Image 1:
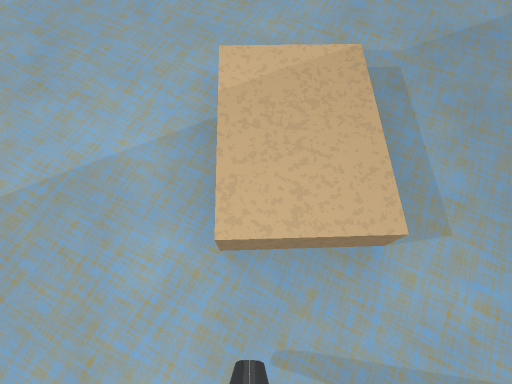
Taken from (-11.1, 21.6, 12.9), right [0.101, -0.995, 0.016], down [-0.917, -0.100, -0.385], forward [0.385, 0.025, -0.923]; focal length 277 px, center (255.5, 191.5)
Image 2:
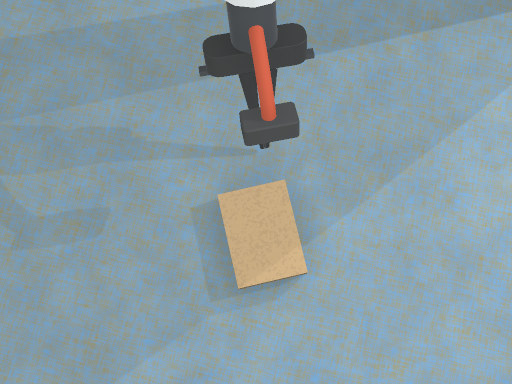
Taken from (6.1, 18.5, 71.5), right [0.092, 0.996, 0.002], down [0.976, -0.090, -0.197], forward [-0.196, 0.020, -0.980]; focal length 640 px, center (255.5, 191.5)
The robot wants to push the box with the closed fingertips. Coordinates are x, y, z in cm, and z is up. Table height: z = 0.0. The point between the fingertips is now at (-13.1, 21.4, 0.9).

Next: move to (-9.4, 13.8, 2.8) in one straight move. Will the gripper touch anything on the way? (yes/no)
no
